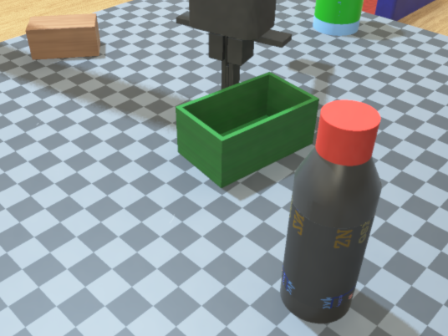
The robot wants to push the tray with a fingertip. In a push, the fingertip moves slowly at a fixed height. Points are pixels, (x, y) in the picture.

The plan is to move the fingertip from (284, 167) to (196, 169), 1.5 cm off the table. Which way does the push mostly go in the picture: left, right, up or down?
left

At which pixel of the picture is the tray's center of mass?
(246, 130)

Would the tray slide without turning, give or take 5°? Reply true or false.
false
